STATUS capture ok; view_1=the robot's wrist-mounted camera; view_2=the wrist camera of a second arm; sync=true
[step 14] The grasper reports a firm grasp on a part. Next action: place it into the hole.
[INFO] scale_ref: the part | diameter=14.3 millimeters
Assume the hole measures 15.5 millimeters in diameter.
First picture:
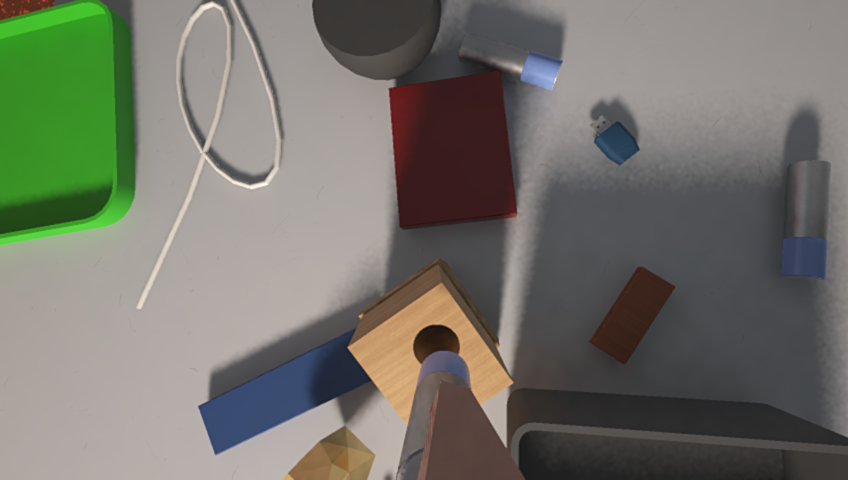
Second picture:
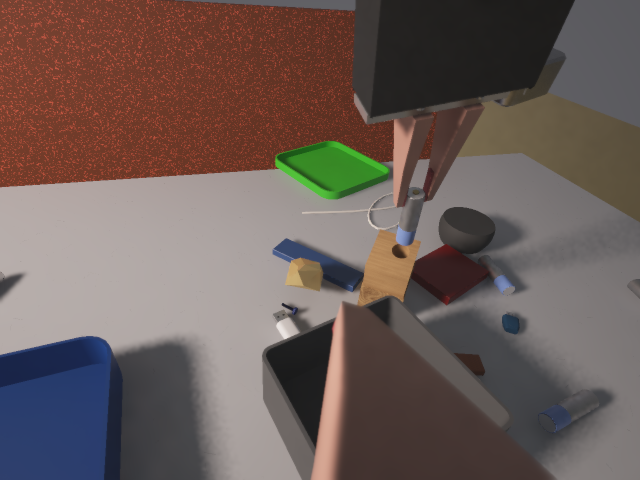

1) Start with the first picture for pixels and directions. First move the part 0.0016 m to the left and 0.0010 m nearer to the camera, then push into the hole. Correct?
No. Swing the part's rear end 3.7 deg to the right and 4.6 deg further from the camera, pivoting on its tip. Then make that move, and push it straight in.

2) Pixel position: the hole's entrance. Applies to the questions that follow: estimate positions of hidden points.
[436, 347]

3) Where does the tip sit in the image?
[444, 375]

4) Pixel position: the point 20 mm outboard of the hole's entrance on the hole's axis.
[438, 373]

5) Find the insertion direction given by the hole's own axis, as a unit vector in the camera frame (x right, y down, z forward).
[-0.02, -0.12, 0.99]

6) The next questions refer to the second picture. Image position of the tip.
[404, 239]

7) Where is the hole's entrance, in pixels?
[400, 251]

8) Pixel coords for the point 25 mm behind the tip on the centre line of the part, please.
[409, 217]

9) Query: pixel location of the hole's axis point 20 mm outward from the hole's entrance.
[404, 237]

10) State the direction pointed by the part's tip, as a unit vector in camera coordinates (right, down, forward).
[0.02, 0.68, 0.73]

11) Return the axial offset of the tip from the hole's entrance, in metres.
0.0190

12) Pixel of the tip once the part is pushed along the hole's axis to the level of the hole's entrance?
[401, 252]

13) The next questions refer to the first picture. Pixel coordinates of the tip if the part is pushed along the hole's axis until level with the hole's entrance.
[441, 349]

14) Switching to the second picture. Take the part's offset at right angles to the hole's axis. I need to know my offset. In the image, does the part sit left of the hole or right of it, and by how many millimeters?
Right of it, 0.7 mm

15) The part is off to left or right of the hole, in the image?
Right

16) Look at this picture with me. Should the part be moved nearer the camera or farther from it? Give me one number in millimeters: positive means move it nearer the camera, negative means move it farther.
-1.7 mm

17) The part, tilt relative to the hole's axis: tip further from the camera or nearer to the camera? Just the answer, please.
nearer

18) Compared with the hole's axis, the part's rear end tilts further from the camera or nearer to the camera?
further
